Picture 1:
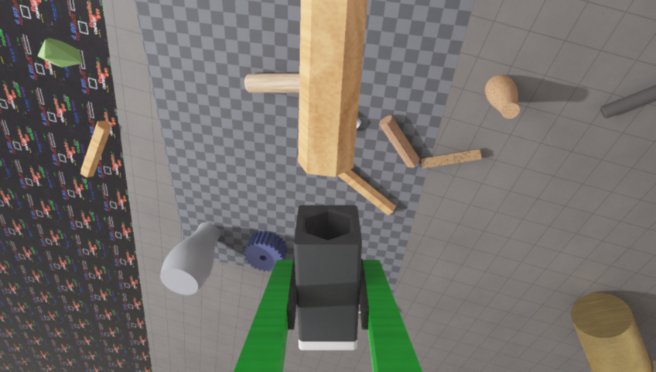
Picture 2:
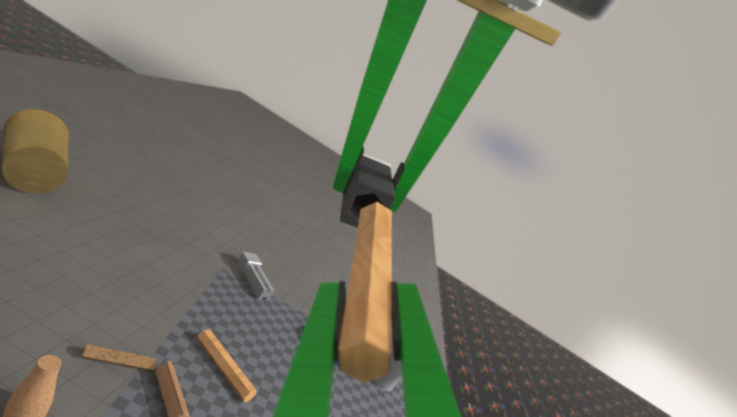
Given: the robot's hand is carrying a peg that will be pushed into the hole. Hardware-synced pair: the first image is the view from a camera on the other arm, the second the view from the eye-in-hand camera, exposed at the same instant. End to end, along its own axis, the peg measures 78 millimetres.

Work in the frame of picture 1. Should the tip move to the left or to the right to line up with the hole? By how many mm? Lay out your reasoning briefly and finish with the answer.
Tip at (325, 166), hole at (327, 223)
Gap along the axis ≈ 22.5 mm
Pushed straight in, it lands at (325, 238)
Its miss has a component of 2.4 px to the left
Scale that way ≈ 3.42 px/mm
Offset = 2.4 / 3.42 = 0.7 mm
So: Right, 0.7 mm
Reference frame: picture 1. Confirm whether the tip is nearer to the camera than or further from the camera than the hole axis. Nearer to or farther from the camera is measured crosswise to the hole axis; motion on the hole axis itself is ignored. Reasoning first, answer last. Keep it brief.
Picture 1: tip at (325, 166), hole at (327, 223)
Picture 2: tip at (375, 217), hole at (366, 208)
Let g be the gap along the axis, d the offset away from picture 1's camera, and s the offset to the right in picture 1
s ≈ -0.7 mm
In picture 1 it looks 14.6 mm out along the axis: 0.84 g + 0.55 d = 14.6
In picture 2 it looks 3.5 mm out along the axis: 0.43 g + 0.83 d - 0.34 s = 3.5
Solving: g = 22.4 mm, d = -7.7 mm
So: Nearer
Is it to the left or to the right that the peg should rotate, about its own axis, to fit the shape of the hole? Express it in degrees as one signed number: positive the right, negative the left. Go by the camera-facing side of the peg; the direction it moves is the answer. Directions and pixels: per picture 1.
-21
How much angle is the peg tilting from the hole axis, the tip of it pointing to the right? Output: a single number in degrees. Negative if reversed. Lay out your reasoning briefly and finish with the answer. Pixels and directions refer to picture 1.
Tip at (325, 166)
30 mm back along its center line: (331, 42)
If it were straight, that would be at (324, 42)
The difference has a component of 6.8 px to the right
At about 4.51 px/mm, that's 6.8 / 4.51 = 1.5 mm
Its tail end leans asin(1.5 / 30) = 3° that way, so its tip points to the left
So: -3
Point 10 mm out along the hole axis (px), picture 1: (327, 194)
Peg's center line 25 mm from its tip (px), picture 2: (373, 249)
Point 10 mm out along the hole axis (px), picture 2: (366, 218)
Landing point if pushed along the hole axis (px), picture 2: (375, 195)
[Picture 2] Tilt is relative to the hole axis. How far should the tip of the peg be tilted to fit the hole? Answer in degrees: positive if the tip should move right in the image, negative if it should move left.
-3°
